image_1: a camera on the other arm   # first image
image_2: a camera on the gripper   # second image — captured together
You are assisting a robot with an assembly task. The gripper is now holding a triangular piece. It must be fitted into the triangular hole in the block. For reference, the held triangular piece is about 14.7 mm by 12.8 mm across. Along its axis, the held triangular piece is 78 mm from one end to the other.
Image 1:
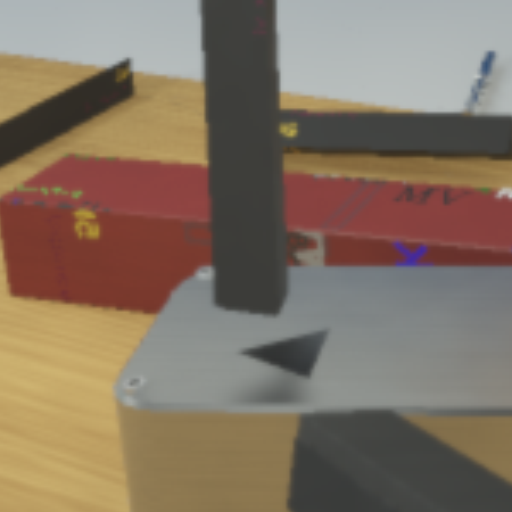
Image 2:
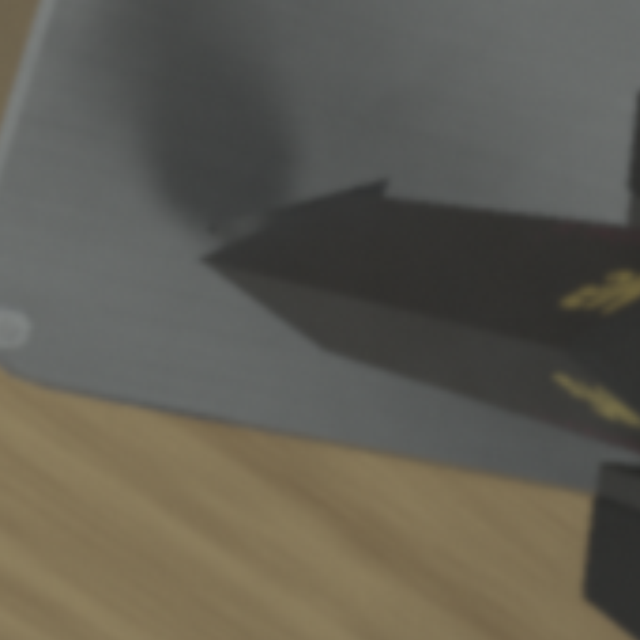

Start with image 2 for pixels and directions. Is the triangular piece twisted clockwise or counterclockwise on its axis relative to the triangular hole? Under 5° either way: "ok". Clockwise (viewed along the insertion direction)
Counterclockwise
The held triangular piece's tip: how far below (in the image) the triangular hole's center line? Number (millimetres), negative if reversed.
-1.7
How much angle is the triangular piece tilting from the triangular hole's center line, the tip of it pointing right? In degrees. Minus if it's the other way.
-4
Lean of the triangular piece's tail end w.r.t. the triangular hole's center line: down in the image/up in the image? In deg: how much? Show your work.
Tip at (286, 266)
50 mm back along its center line: (504, 316)
If it were straight, that would be at (464, 458)
The difference has a component of 128.7 px up in the image
At about 13.4 px/mm, that's 128.7 / 13.4 = 9.6 mm
Its tail end leans asin(9.6 / 50) = 11° that way, so its tip points down in the image
Answer: Up, 11°
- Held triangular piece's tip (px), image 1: (261, 308)
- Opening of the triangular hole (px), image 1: (291, 352)
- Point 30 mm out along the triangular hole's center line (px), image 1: (276, 199)
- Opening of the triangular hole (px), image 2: (310, 252)
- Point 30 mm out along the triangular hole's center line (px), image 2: (404, 347)
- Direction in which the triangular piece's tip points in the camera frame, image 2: [-0.50, -0.03, 0.87]
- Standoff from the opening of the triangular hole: 8.8 mm
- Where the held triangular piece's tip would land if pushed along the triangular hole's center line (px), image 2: (263, 241)
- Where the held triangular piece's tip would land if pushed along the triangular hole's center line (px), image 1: (265, 352)
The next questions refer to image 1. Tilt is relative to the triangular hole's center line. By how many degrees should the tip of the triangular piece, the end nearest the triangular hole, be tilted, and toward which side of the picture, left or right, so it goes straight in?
3° to the right
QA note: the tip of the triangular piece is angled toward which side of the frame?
Left
